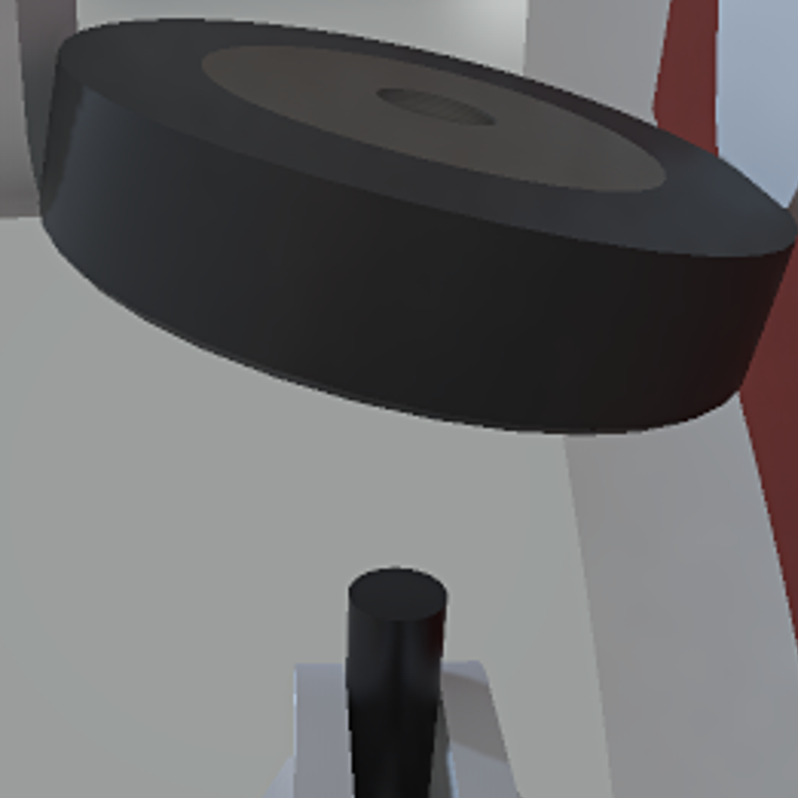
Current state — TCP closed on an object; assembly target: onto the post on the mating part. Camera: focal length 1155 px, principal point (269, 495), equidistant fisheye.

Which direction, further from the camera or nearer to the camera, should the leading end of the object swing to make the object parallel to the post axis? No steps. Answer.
Nearer
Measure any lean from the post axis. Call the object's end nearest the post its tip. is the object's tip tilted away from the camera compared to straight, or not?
yes
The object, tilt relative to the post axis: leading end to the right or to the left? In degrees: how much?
Left, 11.5 deg
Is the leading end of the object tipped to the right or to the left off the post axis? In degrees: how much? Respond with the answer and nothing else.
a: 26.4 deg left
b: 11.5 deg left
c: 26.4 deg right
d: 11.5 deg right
b
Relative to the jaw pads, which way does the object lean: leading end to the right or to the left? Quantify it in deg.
Left, 11.2 deg
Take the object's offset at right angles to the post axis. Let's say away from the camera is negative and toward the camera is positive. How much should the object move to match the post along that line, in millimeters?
+6 mm
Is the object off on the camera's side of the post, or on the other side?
the other side
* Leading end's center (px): (399, 257)
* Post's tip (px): (398, 593)
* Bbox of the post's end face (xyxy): [348, 567, 447, 621]
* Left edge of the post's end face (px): (348, 590)
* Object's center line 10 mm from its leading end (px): (433, 120)
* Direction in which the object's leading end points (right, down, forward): [-0.18, 0.83, 0.52]
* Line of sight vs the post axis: 57.6 deg
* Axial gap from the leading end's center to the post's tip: 24 mm
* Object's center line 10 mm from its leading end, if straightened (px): (403, 114)
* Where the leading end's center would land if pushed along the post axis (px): (387, 554)
